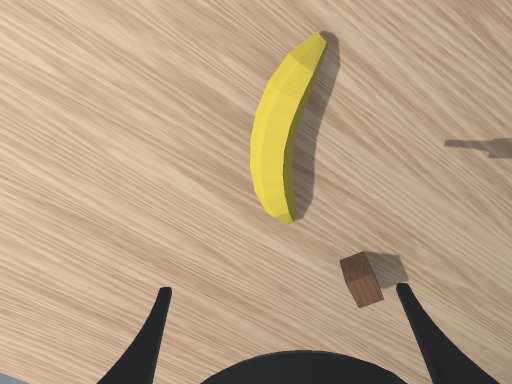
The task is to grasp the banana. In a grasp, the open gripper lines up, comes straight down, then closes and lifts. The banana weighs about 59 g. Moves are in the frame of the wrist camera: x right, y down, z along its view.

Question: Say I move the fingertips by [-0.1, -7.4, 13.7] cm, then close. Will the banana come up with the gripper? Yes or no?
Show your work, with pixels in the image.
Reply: Open fingertips: [210, 139] and [329, 137]
Their height above the table: 0.6 cm
Way in: clear.
The fingers overlap it by 2.0 cm from their tips.
Width at the pads: 2.9 cm
Once gripped, the pads press on it about 5° from head-on.
Weight: about 59 g
Center of mass: [279, 141], 0.5 cm horizontally from the middle of where it's gripped
The pads can hold that.
Answer: Yes
